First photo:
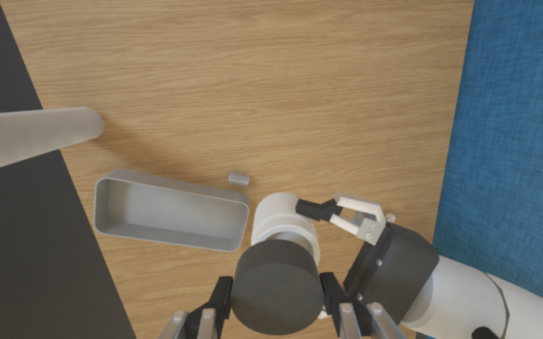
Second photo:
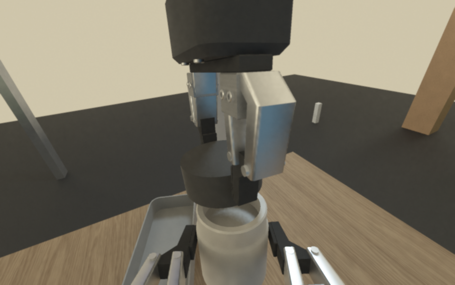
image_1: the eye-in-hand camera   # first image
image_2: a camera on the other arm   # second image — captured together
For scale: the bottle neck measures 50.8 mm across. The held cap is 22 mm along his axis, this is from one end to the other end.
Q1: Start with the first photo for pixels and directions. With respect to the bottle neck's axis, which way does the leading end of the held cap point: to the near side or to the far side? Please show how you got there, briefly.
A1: If it were straight, the held cap would be seen about 40° from end-on
It's seen about 43° from end-on
Its rear end leans 43 - 40 = 3° to the far side, so its leading end points to the near side
Final answer: Near side

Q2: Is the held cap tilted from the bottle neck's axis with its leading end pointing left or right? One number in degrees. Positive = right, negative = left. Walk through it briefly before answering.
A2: Leading end at (276, 273)
20 mm back along its center line: (277, 299)
If it were straight, that would be at (277, 297)
The difference has a component of 0.6 px left
At about 1.71 px/mm, that's 0.6 / 1.71 = 0.4 mm
Its rear end leans asin(0.4 / 20) = 1° that way, so its leading end points right
Final answer: 1

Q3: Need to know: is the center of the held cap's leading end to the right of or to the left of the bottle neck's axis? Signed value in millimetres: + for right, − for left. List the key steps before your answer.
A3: Leading end at (276, 273), bottle neck at (286, 256)
Gap along the axis ≈ 14.8 mm
Pushed straight on, it lands at (275, 259)
Its miss has a component of 10.3 px left
Scale that way ≈ 1.36 px/mm
Offset = 10.3 / 1.36 = 7.6 mm
Final answer: -7.6
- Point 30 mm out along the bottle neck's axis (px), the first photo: (289, 287)
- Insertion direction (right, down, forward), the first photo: [-0.01, -0.25, 0.97]
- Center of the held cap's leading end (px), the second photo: (224, 181)
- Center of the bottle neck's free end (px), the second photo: (231, 204)
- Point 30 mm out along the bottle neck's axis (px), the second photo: (229, 167)
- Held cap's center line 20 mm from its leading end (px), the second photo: (220, 157)
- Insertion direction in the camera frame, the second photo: [0.04, 0.93, 0.37]
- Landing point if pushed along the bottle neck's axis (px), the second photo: (225, 198)

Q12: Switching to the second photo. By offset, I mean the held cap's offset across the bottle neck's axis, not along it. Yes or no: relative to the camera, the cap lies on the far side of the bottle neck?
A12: Yes

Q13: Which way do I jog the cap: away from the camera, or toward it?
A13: toward

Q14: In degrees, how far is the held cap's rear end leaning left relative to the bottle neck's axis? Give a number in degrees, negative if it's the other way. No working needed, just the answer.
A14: 3

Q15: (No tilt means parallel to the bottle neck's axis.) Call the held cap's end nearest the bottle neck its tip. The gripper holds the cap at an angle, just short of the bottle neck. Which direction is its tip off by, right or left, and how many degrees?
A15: Right, 3 degrees
